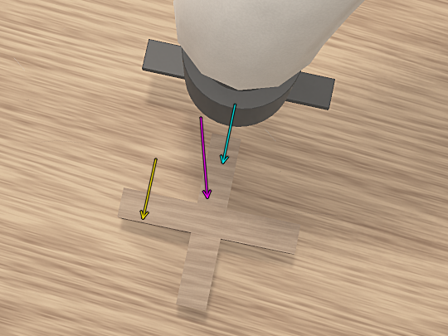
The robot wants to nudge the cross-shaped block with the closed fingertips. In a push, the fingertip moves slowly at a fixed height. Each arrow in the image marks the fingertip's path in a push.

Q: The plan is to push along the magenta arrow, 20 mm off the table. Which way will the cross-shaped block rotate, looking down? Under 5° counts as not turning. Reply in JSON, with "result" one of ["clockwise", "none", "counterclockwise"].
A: {"result": "clockwise"}
